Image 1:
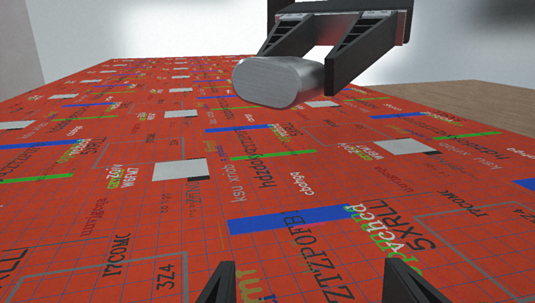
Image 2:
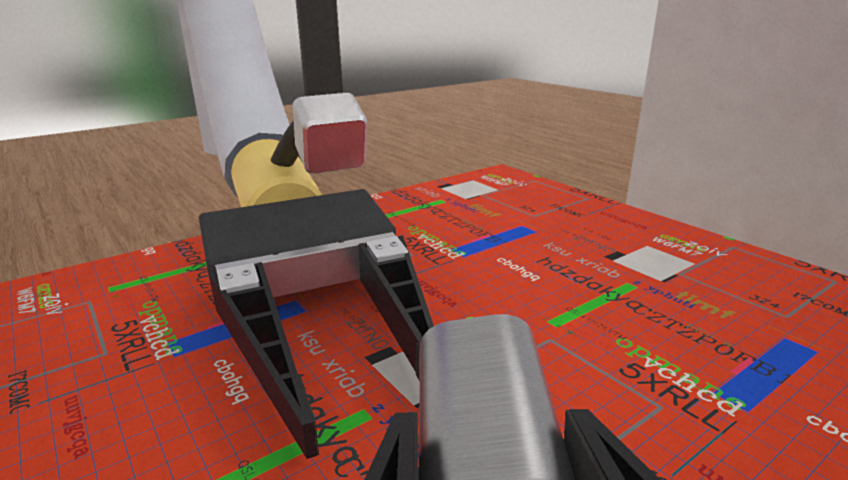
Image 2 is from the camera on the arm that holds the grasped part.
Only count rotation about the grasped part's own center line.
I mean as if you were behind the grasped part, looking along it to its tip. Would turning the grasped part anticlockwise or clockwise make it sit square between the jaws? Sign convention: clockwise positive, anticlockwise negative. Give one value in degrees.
9
